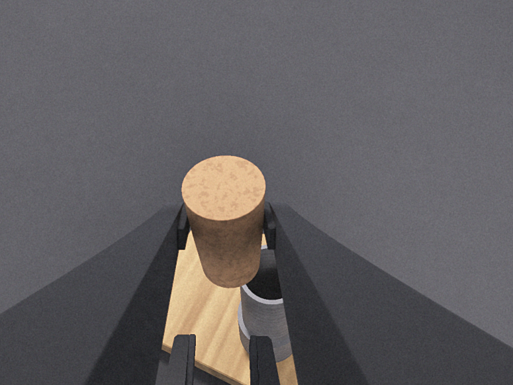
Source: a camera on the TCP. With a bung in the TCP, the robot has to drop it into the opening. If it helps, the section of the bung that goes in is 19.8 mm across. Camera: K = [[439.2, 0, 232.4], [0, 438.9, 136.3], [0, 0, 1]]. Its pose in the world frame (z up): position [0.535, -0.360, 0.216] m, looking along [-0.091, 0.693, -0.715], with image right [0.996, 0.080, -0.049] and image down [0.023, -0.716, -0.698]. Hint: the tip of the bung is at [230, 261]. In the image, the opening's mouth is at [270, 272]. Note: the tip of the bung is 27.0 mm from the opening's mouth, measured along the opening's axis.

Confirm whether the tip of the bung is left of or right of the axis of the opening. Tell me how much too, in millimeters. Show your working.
Leading end at [230, 261], opening at [270, 272]
Gap along the axis ≈ 27.0 mm
Pushed straight in, it lands at [234, 299]
Its miss has a component of 37.0 px left
Scale that way ≈ 2.8 px/mm
Offset = 37.0 / 2.8 = 13.2 mm
Answer: Left, 13.2 mm

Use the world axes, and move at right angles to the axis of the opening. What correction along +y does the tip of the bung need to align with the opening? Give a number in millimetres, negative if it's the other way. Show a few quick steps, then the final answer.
Move right ≈ 13.2 mm, along [1.00, 0.08, 0.00]
Move farther from the camera ≈ 9.6 mm, along [-0.08, 1.00, 0.00]
y: 13.2 × 0.08 + 9.6 × 1.0 = 10.7 mm
Answer: 10.7

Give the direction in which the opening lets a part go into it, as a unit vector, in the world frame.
[0.00, 0.00, -1.00]

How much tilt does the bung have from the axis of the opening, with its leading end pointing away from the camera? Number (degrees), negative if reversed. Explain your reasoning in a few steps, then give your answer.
Leading end at [230, 261]
30 mm back along its center line: [224, 199]
If it were straight, that would be at [224, 203]
The difference has a component of 3.8 px farther from the camera
At about 3.17 px/mm, that's 3.8 / 3.17 = 1.2 mm
Its back end leans asin(1.2 / 30) = 2° that way, so its leading end points closer to the camera
Answer: -2

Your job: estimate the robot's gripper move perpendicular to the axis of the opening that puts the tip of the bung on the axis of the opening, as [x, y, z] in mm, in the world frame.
[12.4, 10.6, 0.0]

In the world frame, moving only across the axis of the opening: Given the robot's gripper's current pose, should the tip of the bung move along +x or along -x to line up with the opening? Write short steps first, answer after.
Move right ≈ 13.2 mm, along [1.00, 0.08, 0.00]
Move farther from the camera ≈ 9.6 mm, along [-0.08, 1.00, 0.00]
x: 13.2 × 1.0 + 9.6 × -0.08 = 12.4 mm
Answer: +x

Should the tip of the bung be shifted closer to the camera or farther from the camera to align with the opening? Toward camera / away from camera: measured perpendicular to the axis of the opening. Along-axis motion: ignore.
Farther

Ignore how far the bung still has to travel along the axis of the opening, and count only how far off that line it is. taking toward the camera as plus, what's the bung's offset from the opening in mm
+9.6 mm
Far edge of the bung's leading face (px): [230, 236]
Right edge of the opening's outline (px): [298, 272]
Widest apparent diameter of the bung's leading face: 58 px
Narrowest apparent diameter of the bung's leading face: 51 px
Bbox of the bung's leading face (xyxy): [202, 236, 259, 288]
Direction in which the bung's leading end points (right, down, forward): [0.05, 0.73, 0.69]
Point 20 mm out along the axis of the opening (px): [271, 244]
